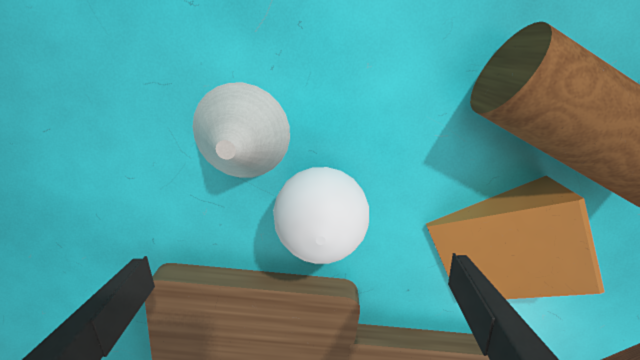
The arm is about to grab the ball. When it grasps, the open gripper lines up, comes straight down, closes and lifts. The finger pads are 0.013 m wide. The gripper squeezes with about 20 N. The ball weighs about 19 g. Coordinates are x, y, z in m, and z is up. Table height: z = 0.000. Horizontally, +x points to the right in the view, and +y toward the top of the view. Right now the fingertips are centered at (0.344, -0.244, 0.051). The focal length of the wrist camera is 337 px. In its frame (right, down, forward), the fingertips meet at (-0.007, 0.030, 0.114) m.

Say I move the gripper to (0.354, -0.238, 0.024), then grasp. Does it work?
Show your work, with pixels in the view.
Open fingertips: (205, 219) and (455, 216)
Their height above the table: 0.024 m
Way in: clear.
The fingers overlap it by 0.016 m from their tips.
Width at the pads: 0.037 m
Once gripped, the pads press on it about 10° from head-on.
Weight: about 19 g
Center of mass: (321, 214), 0.001 m horizontally from the middle of where it's gripped
The pads can hold that.
Answer: Yes

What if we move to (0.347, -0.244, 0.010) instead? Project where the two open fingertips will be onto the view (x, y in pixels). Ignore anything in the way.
(201, 214) and (425, 211)

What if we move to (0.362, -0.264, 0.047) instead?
(213, 311) and (486, 310)

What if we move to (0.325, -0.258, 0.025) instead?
(143, 260) and (379, 258)

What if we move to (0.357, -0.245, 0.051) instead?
(188, 276) and (487, 273)

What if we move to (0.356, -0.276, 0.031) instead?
(214, 305) and (451, 303)

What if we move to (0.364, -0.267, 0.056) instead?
(213, 337) and (503, 336)
